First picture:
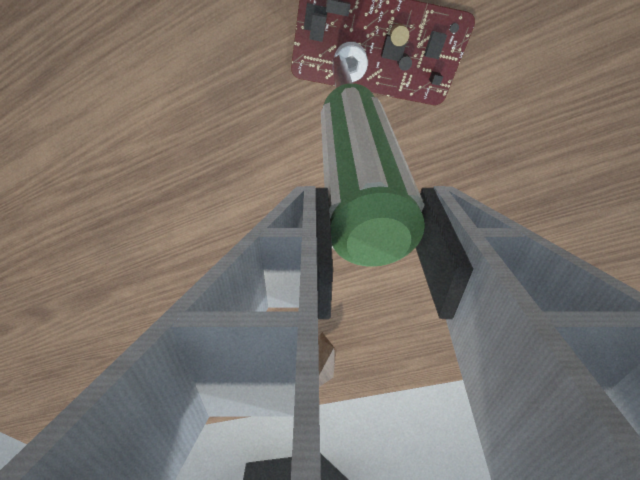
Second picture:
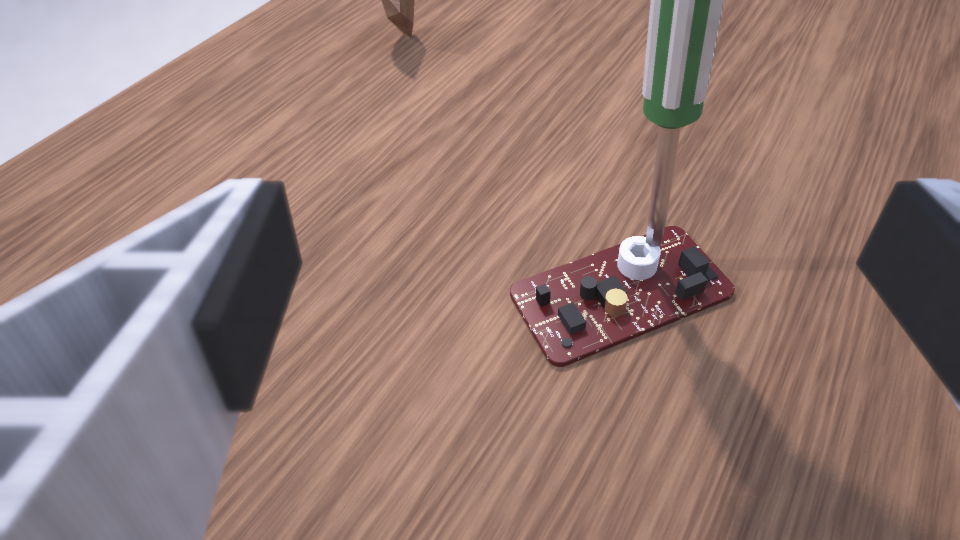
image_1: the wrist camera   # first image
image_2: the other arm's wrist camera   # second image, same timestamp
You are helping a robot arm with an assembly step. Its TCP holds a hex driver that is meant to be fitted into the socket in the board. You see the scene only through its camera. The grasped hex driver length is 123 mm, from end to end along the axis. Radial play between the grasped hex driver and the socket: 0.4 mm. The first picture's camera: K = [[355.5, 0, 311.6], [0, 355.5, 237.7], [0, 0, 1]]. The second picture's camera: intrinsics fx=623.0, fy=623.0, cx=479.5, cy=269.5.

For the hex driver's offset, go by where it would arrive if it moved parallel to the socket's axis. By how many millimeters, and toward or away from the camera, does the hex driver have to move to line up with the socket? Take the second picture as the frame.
3.3 mm toward the camera.
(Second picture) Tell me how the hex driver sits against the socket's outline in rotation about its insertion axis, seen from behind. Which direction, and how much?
Counterclockwise, 10 degrees
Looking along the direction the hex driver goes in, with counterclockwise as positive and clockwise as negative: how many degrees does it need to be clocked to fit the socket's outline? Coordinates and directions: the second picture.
-10°
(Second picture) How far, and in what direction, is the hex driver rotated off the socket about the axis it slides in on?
10 degrees counterclockwise
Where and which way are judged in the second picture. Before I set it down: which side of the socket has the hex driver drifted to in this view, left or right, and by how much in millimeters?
Right, 4.4 millimeters
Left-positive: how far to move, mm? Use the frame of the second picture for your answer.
4.4 mm
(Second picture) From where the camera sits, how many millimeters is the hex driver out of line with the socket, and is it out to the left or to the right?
4.4 mm, to the right
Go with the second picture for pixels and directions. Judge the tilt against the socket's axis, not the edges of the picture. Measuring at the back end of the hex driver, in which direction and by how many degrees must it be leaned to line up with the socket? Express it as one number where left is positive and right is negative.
-3°
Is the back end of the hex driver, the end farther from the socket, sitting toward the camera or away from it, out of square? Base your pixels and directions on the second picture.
Toward the camera
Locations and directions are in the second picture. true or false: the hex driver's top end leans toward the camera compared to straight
true
